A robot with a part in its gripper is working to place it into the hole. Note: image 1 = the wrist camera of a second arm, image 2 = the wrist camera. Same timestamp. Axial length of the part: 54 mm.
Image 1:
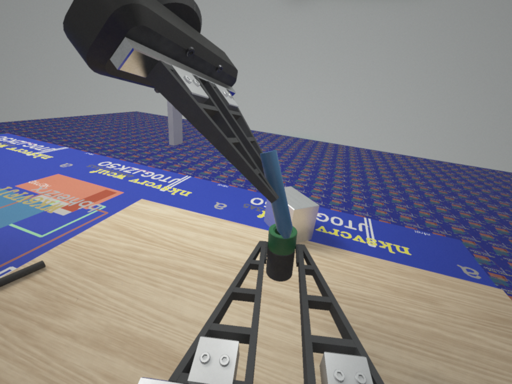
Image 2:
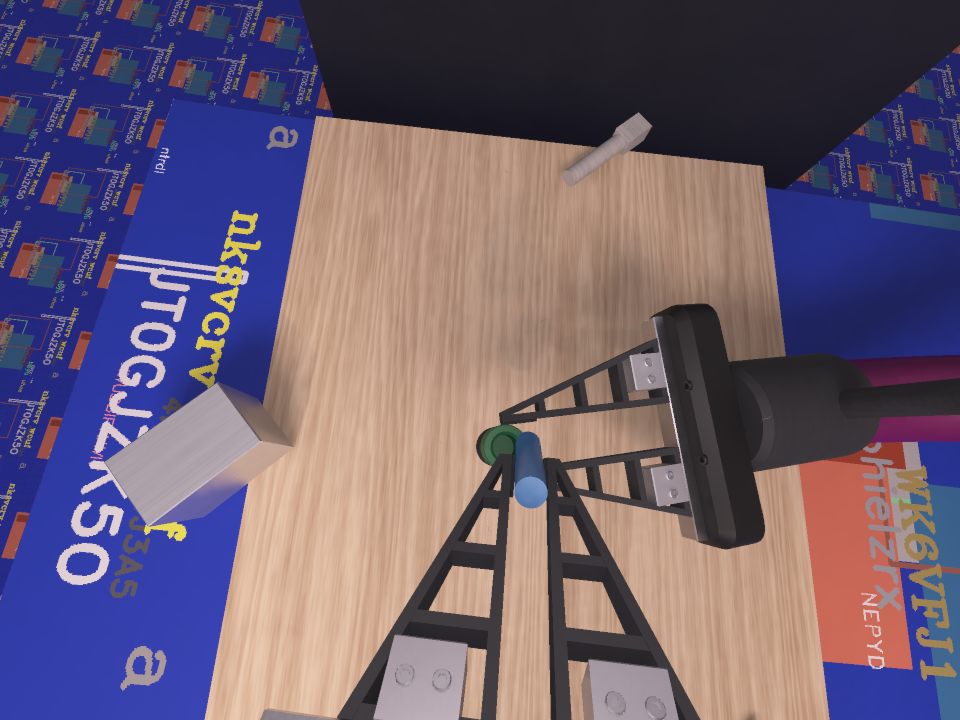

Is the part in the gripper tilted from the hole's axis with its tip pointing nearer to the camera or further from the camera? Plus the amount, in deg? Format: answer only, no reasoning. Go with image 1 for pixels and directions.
Nearer, 12 degrees
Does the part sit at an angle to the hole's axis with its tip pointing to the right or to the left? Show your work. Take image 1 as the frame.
Tip at (286, 237)
50 mm back along its center line: (269, 157)
If it were straight, that would be at (294, 159)
The difference has a component of 26.1 px to the left
At about 1.79 px/mm, that's 26.1 / 1.79 = 14.6 mm
Its rear end leans asin(14.6 / 50) = 17° that way, so its tip points to the right
=> Right
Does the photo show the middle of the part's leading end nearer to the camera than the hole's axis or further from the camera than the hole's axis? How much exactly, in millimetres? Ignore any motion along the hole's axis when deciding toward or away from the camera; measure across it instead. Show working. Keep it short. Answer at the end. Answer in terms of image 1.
Tip at (286, 237), hole at (283, 230)
Gap along the axis ≈ 0.9 mm
Pushed straight in, it lands at (286, 238)
Its miss has a component of 8.0 px nearer to the camera
Scale that way ≈ 0.87 px/mm
Offset = 8.0 / 0.87 = 9.2 mm
=> Nearer, 9.2 mm
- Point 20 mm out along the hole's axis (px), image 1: (285, 202)
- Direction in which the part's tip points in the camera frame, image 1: [0.22, 0.96, 0.16]
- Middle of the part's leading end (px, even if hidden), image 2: (527, 439)
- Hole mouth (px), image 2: (506, 447)
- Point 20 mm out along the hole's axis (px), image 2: (514, 447)
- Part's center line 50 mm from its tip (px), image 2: (530, 487)
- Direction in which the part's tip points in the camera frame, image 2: [0.09, -0.12, 0.99]
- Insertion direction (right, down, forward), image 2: [-0.09, 0.18, 0.98]
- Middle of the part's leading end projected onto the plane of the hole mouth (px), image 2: (527, 439)
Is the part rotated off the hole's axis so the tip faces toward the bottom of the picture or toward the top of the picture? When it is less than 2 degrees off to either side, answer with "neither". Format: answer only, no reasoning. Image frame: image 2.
Up
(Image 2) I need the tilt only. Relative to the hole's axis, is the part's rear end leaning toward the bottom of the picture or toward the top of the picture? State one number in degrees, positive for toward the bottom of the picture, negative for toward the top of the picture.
18
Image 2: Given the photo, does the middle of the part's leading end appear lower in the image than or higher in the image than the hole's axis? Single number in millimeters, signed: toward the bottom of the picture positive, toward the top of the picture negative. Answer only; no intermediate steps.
-3.3
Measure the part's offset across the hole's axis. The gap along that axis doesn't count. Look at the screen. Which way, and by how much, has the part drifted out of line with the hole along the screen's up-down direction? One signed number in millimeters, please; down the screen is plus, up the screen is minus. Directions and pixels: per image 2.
-3.3 mm
